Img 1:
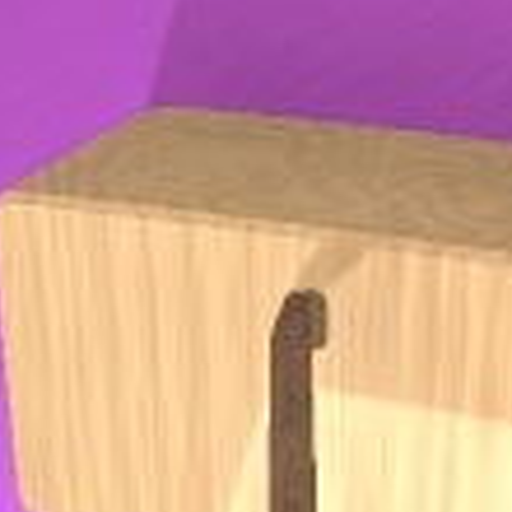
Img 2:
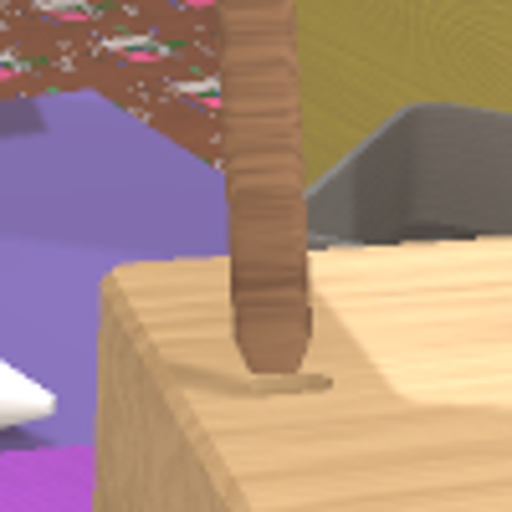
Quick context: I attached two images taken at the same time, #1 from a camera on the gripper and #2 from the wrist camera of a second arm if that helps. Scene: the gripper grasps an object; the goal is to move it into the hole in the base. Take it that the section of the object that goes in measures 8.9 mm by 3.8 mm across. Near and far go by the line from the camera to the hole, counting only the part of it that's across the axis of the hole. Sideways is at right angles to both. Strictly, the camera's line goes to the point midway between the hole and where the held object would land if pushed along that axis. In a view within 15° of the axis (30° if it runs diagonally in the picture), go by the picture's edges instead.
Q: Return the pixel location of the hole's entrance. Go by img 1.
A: [312, 320]
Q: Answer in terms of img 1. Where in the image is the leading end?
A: [290, 306]
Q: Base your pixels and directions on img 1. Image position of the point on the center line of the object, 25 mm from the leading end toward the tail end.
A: [290, 381]
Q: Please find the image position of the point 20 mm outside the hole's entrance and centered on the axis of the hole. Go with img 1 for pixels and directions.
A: [262, 374]
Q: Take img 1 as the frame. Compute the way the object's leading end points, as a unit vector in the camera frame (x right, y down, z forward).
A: [-0.02, -0.47, 0.88]
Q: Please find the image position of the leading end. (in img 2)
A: [274, 372]
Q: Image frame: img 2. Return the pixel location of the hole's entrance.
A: [291, 384]
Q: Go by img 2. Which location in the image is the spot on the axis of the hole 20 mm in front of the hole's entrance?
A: [303, 222]
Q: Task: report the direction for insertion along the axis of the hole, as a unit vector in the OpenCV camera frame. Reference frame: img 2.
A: [-0.03, 0.94, 0.35]
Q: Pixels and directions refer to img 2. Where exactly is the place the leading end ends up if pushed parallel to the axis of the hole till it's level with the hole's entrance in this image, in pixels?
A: [272, 395]
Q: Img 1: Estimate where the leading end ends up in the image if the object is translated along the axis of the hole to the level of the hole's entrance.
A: [297, 299]
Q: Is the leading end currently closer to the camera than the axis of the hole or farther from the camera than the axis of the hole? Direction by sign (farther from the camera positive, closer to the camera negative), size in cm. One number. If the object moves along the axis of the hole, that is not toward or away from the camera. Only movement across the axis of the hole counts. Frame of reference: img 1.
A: -0.1
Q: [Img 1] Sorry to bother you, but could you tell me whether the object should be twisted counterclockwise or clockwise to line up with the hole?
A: Counterclockwise
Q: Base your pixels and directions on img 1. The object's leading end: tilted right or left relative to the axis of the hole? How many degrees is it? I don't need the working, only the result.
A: 16° left
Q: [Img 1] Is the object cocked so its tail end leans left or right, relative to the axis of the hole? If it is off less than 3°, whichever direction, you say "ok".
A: Right
